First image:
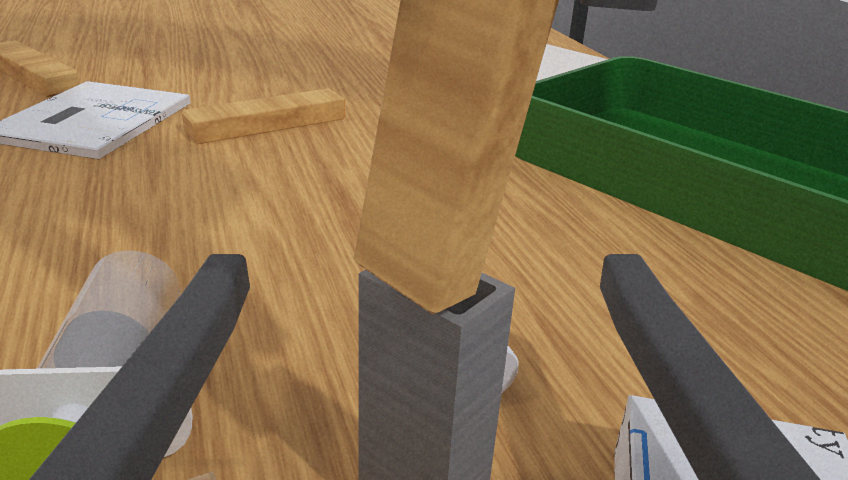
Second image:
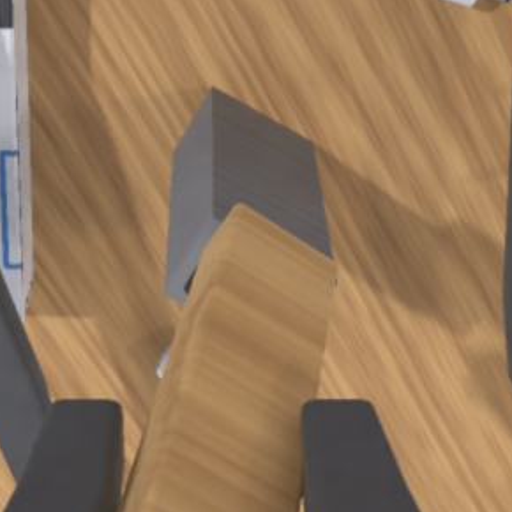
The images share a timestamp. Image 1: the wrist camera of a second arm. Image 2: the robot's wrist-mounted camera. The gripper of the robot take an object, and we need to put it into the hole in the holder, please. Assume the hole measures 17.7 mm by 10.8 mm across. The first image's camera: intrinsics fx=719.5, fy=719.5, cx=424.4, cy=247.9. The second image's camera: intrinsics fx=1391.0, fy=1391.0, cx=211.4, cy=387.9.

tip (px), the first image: (412, 281)
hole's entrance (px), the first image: (436, 280)
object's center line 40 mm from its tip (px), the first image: (473, 19)
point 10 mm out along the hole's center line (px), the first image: (439, 227)
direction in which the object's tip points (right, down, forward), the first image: [-0.20, 0.86, 0.47]
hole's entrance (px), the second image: (250, 289)
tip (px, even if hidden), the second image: (270, 256)
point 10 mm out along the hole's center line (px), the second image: (252, 320)
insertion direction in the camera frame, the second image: [0.00, -0.51, 0.86]
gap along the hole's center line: 4 mm
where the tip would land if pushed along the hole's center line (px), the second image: (269, 244)
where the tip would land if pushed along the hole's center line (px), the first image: (411, 303)
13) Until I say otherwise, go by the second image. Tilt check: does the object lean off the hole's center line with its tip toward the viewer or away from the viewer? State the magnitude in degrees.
toward, 2°
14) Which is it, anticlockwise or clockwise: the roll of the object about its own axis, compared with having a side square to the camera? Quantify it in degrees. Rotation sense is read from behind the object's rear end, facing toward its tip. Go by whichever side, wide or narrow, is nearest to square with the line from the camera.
clockwise, 21°
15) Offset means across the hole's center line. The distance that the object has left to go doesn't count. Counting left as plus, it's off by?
-3 mm
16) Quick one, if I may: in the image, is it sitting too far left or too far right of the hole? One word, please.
right
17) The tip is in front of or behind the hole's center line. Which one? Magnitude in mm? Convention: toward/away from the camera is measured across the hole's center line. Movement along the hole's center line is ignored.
in front, 7 mm
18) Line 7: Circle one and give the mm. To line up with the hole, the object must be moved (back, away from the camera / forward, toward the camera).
Back, away from the camera, 7 mm
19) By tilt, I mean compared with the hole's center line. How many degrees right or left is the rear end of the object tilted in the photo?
9° left.
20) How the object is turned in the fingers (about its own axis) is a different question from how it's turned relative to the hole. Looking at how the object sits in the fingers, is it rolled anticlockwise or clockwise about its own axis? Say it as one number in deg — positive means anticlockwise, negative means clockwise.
-31
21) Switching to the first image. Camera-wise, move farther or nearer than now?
Farther
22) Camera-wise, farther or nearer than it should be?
Nearer
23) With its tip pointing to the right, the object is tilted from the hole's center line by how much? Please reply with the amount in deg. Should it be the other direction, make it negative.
-9
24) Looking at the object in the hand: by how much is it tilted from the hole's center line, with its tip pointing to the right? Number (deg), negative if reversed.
-9
